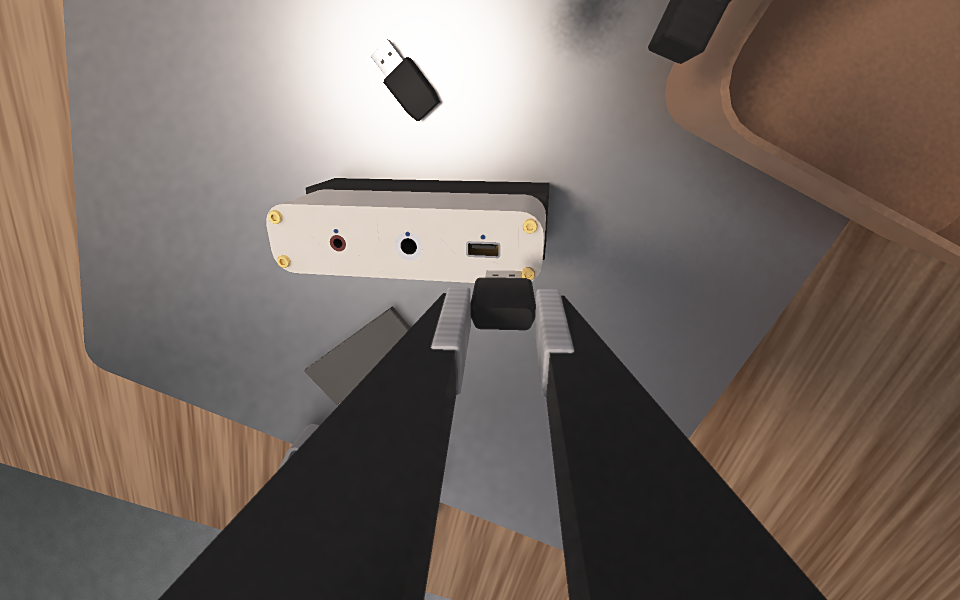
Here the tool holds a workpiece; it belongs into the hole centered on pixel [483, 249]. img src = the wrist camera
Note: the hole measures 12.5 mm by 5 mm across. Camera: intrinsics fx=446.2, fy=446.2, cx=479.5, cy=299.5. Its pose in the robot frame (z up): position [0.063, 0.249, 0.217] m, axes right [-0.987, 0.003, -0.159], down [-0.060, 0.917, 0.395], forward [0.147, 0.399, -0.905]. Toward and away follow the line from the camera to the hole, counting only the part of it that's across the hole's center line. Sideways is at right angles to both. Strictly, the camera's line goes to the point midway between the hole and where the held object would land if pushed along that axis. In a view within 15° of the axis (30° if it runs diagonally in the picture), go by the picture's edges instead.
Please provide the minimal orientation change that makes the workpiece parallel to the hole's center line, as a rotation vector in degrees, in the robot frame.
[-3, 6, 0]
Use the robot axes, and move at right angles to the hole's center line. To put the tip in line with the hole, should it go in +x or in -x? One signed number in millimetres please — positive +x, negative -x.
11.8
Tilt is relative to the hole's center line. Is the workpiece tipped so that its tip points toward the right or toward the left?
Its tip points toward the left.
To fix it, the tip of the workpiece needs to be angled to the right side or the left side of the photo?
It needs to be angled to the right side.
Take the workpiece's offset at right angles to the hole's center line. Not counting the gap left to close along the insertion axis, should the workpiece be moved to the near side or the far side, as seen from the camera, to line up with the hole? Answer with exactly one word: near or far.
far
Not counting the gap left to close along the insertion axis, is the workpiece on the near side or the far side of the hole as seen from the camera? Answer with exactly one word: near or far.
near
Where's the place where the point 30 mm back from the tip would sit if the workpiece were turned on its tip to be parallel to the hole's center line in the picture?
[491, 314]
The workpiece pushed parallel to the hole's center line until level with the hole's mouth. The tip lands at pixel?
[512, 249]
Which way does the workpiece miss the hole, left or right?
right
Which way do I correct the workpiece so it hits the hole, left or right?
left
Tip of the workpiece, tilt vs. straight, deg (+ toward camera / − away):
-5°
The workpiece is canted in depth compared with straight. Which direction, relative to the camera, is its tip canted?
Away from the camera
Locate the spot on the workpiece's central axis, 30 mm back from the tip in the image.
[502, 309]
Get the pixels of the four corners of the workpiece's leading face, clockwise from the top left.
[486, 269], [521, 270], [521, 283], [485, 282]
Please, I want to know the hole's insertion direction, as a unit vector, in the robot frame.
[0.00, 0.00, -1.00]
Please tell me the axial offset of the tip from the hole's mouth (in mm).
31.1 mm
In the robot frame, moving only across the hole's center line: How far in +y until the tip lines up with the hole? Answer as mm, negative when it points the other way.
0.5
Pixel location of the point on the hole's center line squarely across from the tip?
[469, 276]
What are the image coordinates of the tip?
[503, 276]
